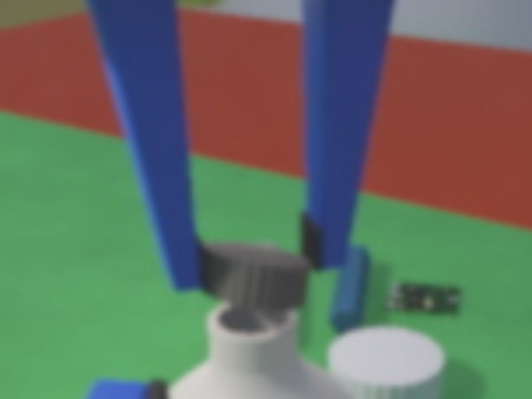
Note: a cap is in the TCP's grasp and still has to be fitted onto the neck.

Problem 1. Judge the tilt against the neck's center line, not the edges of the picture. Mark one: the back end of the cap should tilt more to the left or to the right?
left
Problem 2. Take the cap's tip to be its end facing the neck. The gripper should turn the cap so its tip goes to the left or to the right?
So the tip goes to the right.
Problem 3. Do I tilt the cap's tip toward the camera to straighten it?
No.
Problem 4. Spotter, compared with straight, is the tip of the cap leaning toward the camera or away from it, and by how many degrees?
Toward the camera, 13°
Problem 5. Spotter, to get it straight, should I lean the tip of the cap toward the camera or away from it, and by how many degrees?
Away from the camera, 13°
